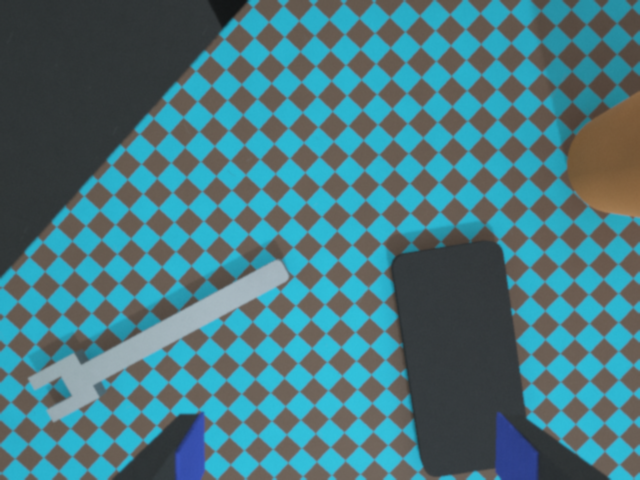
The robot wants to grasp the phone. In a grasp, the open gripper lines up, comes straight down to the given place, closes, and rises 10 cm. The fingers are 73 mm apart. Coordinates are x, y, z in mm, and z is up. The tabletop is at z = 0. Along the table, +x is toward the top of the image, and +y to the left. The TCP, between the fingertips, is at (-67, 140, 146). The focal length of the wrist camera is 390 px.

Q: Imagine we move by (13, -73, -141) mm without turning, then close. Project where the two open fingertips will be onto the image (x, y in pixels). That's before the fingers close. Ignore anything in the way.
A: (392, 291) and (512, 291)

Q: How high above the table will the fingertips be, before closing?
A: 5 mm

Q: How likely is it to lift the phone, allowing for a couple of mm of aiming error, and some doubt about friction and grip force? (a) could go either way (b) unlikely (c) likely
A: c

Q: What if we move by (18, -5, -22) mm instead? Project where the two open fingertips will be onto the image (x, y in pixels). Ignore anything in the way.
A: (242, 344) and (481, 344)

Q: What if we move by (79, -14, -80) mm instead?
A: (287, 168) and (450, 169)
